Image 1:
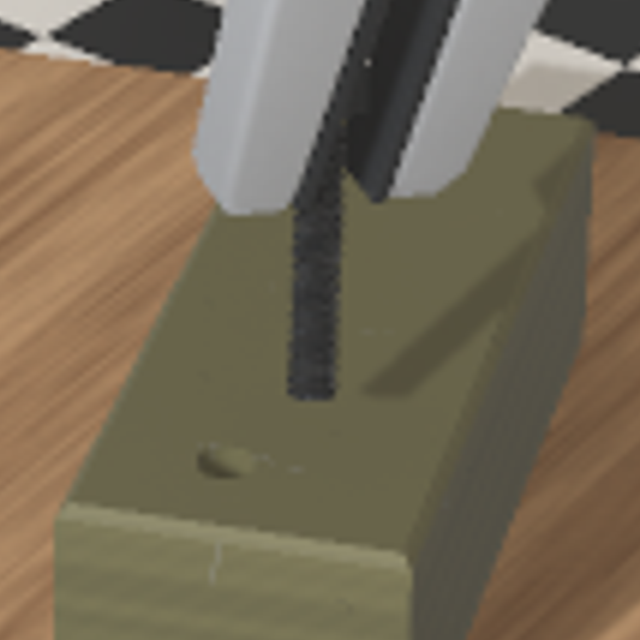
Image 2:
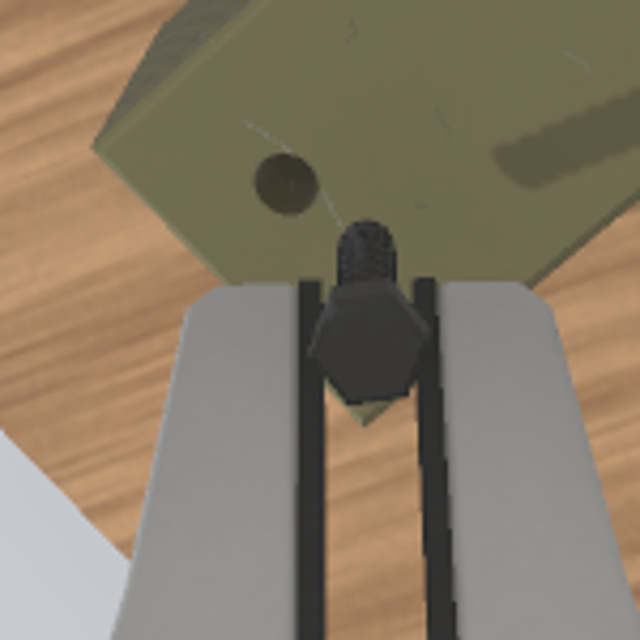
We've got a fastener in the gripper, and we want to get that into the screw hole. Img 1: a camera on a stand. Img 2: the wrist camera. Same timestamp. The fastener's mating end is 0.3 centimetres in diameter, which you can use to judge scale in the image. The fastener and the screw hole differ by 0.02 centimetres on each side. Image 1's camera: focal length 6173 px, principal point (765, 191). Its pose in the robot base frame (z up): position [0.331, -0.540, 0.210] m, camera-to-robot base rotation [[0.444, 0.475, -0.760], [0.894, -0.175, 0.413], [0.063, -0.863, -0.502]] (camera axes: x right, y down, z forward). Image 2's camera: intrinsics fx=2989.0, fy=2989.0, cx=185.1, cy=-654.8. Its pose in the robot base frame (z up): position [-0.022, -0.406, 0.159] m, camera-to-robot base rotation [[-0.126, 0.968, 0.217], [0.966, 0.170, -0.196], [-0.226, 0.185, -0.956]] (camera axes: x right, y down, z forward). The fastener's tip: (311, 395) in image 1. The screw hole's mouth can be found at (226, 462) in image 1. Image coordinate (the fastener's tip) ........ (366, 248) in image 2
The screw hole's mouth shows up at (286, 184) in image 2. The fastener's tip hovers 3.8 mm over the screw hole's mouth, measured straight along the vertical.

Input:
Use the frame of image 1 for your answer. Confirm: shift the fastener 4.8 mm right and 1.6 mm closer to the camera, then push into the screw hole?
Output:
Not yet. That move goes the wrong way. Tilt the fastener's back end 18° closer to the camera, pivoting on its leading end. Move the fastener 4.8 mm left and 1.6 mm closer to the camera. Then slide it straight in.
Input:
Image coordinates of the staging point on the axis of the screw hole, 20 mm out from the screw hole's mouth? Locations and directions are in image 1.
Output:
(233, 163)
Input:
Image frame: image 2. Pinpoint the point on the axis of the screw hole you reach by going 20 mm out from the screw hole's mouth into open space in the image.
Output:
(202, 380)
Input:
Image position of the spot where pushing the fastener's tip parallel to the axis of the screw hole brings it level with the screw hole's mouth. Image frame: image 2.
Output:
(378, 214)
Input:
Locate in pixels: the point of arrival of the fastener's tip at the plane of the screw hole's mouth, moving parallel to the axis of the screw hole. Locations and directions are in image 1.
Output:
(309, 450)
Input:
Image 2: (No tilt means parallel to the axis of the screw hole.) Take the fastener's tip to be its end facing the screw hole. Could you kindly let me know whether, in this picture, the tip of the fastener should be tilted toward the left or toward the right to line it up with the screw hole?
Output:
The tip should be tilted toward the right.
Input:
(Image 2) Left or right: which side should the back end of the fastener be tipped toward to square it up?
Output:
Left
